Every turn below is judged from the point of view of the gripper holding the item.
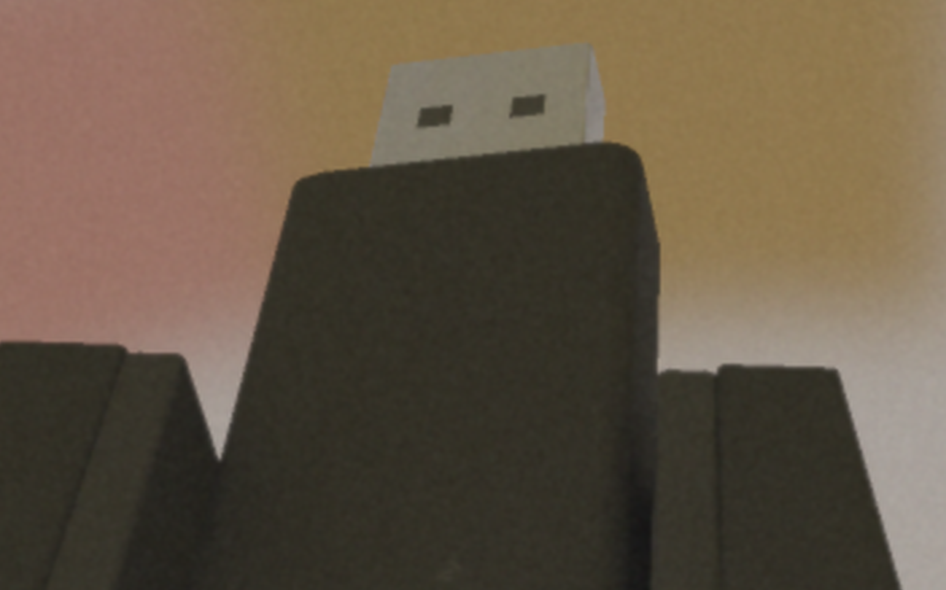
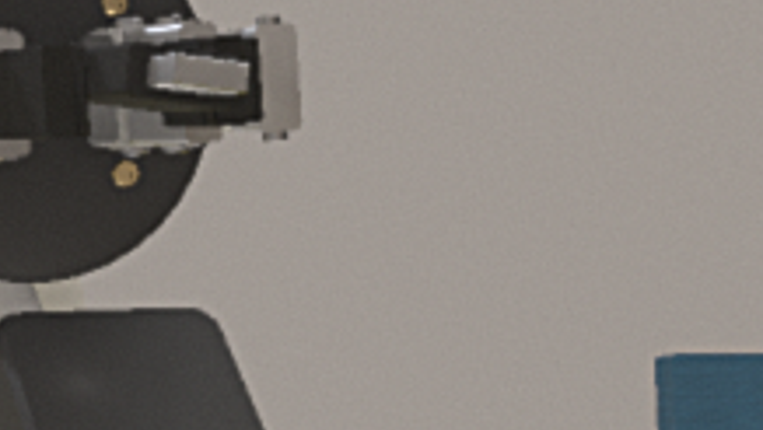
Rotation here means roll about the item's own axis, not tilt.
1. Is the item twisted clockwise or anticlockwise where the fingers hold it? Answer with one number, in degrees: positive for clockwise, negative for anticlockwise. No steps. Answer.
-11
